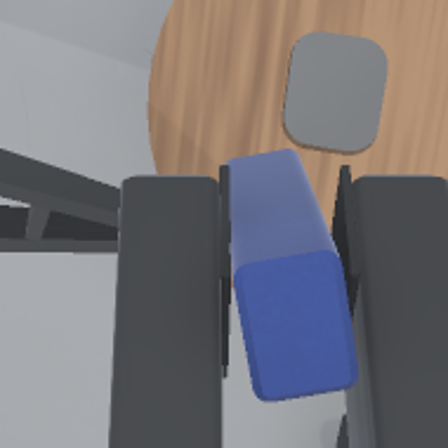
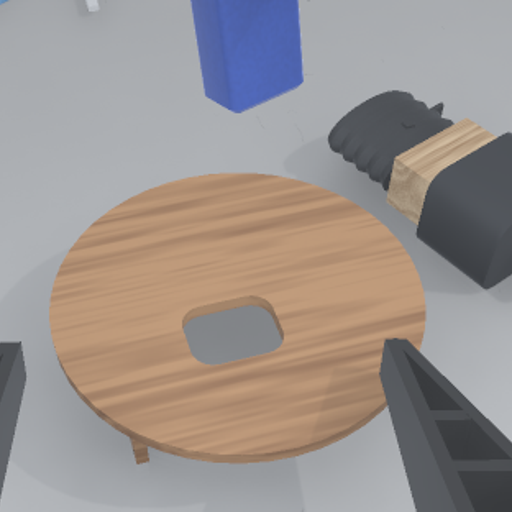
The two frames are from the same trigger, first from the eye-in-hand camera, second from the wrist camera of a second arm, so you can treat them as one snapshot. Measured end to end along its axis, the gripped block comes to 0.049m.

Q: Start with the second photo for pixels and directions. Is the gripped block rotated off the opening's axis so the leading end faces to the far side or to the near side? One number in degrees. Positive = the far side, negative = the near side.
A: -10

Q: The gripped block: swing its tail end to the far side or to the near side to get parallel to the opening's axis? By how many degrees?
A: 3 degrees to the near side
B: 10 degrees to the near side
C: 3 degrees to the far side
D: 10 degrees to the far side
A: B

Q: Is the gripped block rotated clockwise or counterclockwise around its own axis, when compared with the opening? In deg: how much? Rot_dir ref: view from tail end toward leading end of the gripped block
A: counterclockwise, 17 degrees

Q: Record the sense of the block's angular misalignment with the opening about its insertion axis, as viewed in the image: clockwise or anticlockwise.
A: anticlockwise

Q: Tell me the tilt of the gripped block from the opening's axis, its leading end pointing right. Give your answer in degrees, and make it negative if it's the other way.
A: 8

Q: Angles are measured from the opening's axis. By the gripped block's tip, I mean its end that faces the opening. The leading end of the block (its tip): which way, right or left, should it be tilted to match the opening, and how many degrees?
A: Left, 8°

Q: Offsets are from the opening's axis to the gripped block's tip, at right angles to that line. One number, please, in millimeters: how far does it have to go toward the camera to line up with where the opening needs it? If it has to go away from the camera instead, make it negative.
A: -1.1 mm

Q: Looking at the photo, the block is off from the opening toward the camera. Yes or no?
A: Yes

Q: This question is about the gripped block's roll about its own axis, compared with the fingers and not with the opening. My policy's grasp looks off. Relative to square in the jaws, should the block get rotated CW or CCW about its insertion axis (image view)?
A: CW

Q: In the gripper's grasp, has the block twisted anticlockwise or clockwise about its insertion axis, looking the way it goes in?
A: Anticlockwise

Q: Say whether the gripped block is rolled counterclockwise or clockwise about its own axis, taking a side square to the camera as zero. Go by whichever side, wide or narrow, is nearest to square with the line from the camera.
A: counterclockwise

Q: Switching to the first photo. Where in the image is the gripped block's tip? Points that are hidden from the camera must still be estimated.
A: (268, 204)

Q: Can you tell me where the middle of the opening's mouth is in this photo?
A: (333, 94)

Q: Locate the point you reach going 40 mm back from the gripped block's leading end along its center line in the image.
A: (290, 299)

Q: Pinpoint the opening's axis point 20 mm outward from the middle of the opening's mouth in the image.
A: (321, 119)

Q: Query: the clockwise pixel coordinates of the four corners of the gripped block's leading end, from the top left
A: (228, 164), (292, 152), (307, 242), (244, 254)

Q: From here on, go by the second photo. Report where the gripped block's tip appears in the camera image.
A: (254, 92)

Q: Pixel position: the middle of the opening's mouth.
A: (232, 329)

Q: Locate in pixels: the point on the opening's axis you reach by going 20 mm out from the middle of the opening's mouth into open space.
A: (233, 265)

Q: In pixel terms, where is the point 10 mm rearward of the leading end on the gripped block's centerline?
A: (247, 29)

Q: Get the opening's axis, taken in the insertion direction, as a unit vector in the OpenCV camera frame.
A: [0.03, 0.57, 0.82]

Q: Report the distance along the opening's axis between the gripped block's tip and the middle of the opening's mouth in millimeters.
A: 60.4 mm

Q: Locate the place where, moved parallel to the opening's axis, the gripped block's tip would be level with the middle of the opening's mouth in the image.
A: (247, 333)

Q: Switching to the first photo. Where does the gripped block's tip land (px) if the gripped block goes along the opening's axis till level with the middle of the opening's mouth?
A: (320, 108)

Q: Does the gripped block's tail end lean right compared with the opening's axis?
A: yes
